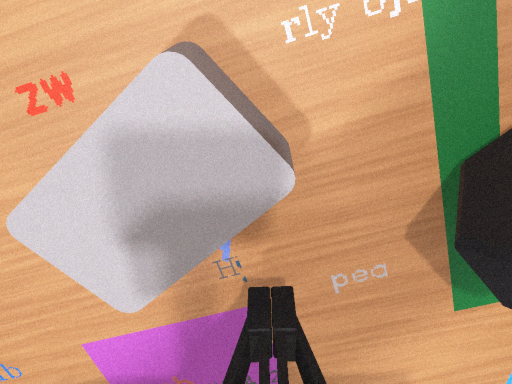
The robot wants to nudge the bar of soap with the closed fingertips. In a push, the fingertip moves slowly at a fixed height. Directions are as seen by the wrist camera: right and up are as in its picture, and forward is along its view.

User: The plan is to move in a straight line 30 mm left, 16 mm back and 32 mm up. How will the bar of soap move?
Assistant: It slides along with almost no turn.
